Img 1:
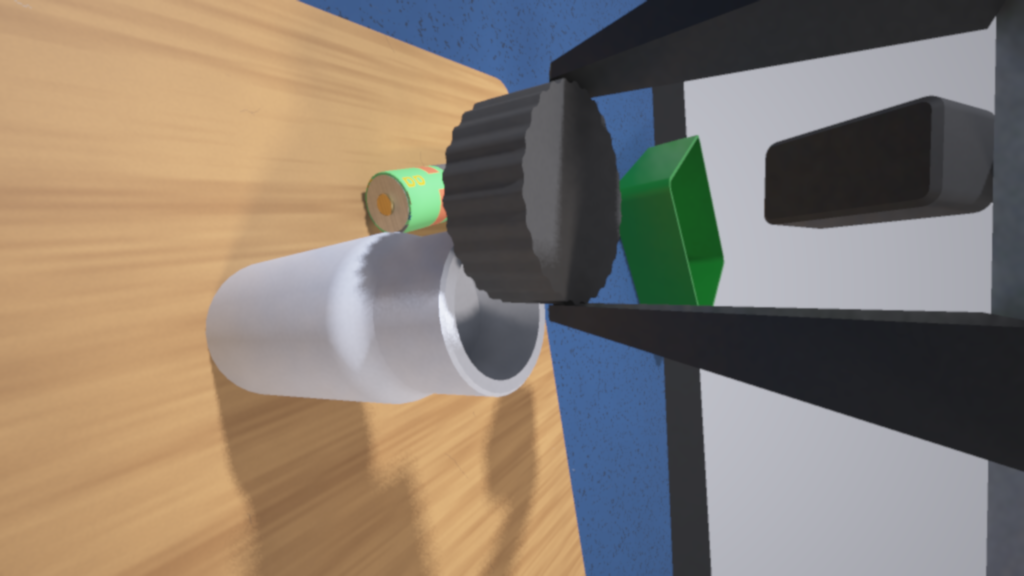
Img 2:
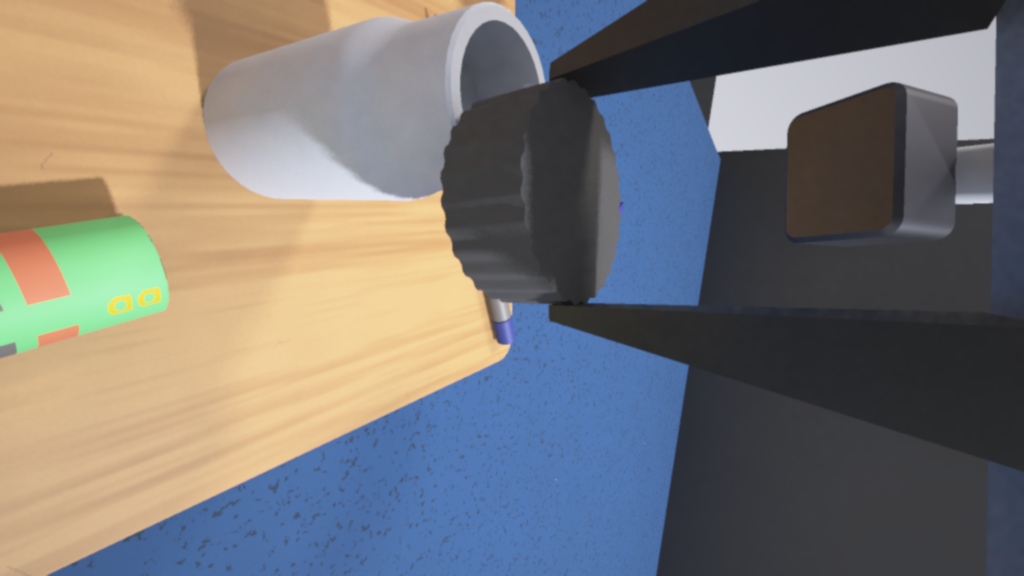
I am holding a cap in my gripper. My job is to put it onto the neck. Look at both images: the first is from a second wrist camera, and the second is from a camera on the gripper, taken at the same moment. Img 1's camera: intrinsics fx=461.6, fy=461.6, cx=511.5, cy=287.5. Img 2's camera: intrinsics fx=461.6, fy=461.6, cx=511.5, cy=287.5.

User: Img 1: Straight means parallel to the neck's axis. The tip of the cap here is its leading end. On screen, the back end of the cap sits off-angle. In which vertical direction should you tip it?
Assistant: Up

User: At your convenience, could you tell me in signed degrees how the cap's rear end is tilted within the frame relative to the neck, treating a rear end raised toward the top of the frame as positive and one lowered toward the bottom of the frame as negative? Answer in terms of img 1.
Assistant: -6°

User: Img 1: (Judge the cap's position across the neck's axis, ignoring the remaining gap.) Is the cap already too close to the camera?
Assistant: No

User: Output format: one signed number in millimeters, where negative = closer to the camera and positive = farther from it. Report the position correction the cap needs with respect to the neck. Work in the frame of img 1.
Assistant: -3.3

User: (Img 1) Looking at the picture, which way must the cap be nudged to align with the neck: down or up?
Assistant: Down

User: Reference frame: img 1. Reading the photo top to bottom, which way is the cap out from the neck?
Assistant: Toward the top

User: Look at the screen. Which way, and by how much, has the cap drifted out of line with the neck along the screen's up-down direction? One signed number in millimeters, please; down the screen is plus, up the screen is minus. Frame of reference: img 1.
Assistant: -18.9 mm
